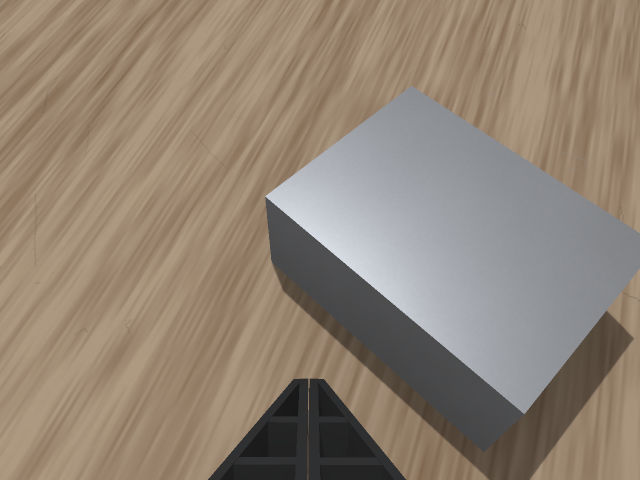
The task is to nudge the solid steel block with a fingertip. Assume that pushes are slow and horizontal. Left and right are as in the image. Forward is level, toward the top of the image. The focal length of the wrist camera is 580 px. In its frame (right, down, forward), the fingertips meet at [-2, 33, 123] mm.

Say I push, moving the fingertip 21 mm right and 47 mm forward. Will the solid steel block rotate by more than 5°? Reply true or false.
true
